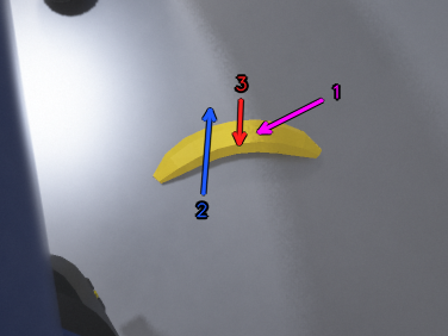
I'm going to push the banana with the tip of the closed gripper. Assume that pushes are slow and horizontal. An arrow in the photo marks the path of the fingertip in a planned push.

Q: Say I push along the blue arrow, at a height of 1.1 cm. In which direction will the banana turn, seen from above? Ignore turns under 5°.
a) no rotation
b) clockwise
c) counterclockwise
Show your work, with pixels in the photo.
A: The push goes from (203, 193) to (210, 110).
In the photo, it goes mostly up.
The center of mass is at (235, 144).
The push's line passes left of the center of mass.
Pushing up, left of the center of mass, turns it clockwise.
Answer: b
